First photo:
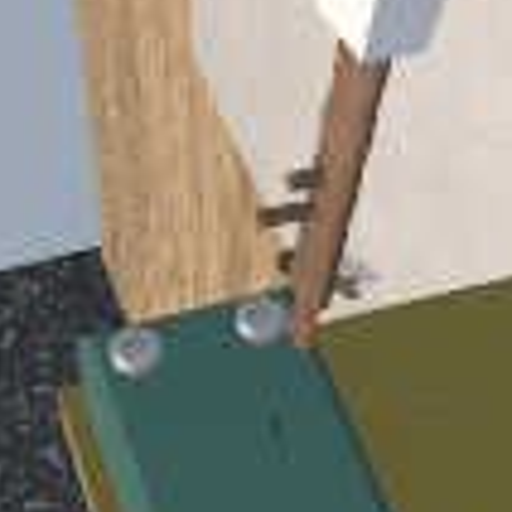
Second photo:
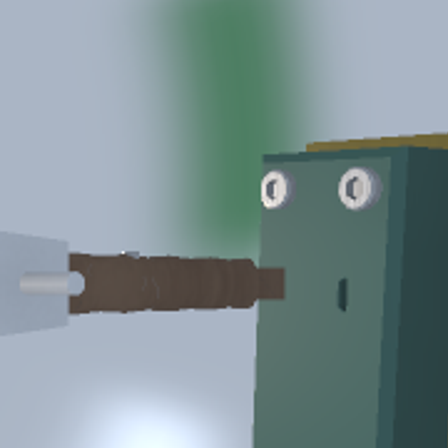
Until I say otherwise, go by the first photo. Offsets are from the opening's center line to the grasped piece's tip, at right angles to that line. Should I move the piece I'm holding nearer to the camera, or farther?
I should move it nearer.
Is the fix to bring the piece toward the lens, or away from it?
Toward the lens, 3 mm.
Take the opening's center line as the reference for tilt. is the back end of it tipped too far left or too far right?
right
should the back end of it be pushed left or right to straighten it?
left
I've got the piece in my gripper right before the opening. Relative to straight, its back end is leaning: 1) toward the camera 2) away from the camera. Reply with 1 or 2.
2
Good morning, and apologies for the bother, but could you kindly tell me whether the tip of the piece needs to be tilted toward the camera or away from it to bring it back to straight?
Away
